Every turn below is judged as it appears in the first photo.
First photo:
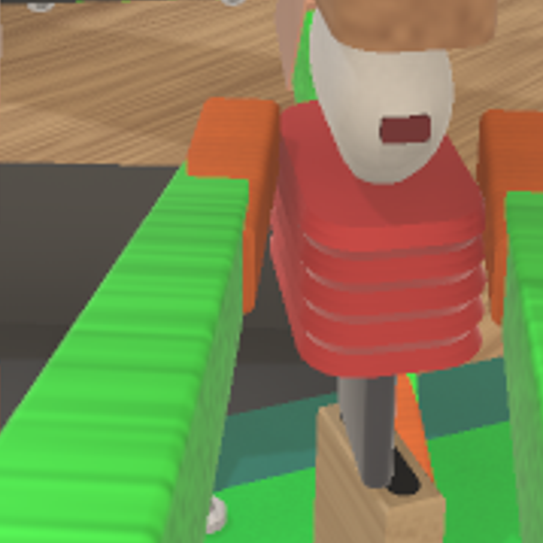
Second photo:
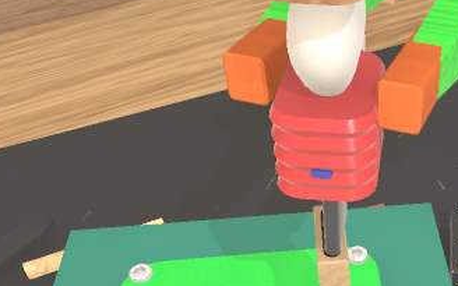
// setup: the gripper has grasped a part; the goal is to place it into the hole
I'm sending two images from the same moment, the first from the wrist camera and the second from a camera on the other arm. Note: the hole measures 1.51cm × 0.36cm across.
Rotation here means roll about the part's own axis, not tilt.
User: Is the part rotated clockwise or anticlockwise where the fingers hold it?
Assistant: anticlockwise
